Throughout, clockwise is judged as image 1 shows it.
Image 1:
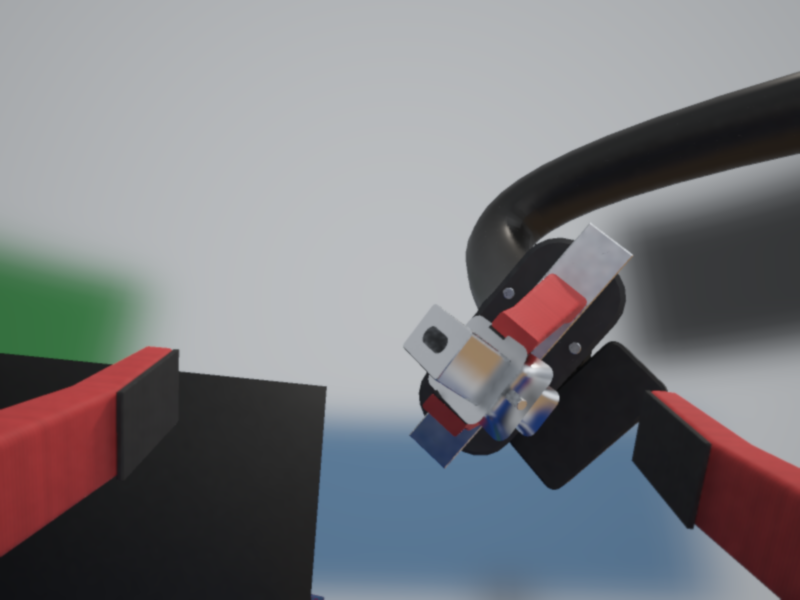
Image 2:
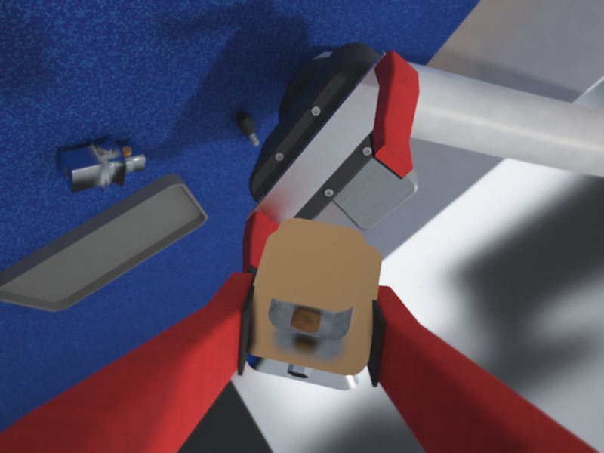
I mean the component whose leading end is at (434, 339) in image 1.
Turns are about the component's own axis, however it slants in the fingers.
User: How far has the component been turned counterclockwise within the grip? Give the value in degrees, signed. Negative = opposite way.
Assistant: 8
